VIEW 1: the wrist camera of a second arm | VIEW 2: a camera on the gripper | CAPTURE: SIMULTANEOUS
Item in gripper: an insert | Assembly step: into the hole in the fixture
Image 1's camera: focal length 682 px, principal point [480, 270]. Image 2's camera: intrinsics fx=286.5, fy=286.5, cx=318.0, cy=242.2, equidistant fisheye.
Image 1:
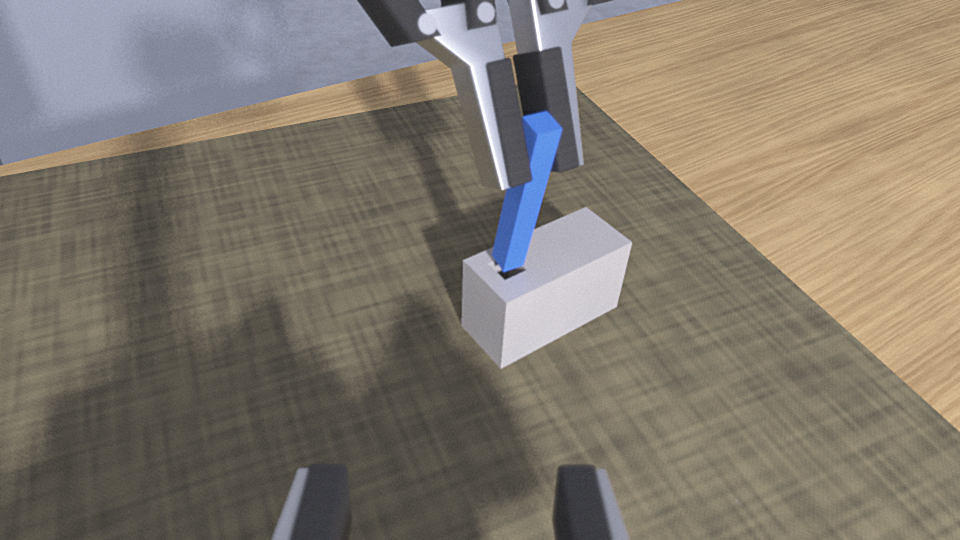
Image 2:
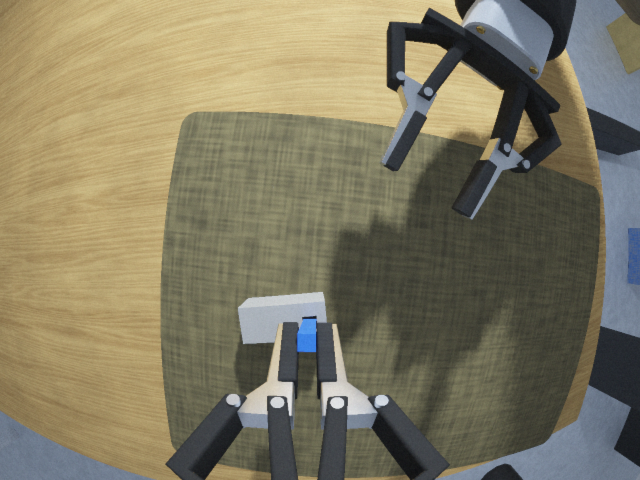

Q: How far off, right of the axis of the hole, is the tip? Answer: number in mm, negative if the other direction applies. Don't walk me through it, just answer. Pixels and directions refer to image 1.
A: -0.2
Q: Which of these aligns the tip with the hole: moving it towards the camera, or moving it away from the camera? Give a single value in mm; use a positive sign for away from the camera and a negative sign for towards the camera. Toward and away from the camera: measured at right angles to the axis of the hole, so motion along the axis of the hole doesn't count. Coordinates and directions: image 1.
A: -0.3
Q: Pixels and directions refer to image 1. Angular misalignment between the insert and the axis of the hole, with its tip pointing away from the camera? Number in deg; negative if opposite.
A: +7
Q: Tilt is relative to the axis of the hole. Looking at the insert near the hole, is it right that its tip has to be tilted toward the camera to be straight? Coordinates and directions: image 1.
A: Yes
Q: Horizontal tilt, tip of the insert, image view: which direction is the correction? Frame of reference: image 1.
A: Right
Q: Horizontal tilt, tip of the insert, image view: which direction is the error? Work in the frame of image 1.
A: Left
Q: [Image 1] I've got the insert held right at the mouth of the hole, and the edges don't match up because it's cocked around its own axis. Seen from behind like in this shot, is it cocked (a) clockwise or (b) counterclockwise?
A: a
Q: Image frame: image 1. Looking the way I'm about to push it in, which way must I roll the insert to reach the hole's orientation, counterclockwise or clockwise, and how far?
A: Counterclockwise, 6°.
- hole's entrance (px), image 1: [507, 266]
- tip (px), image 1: [507, 260]
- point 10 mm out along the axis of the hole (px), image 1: [509, 242]
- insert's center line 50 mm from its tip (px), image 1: [539, 133]
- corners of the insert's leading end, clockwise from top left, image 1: [491, 255], [511, 248], [523, 265], [503, 272]
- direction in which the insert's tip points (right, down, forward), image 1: [-0.13, 0.64, 0.76]
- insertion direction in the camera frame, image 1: [-0.04, 0.74, 0.67]
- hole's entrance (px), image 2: [309, 323]
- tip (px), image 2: [309, 325]
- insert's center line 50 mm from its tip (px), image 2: [306, 341]
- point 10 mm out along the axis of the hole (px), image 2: [309, 328]
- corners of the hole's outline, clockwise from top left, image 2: [301, 317], [316, 316], [317, 329], [303, 330]
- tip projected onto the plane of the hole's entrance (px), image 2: [309, 324]
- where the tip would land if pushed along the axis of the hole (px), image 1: [507, 266]
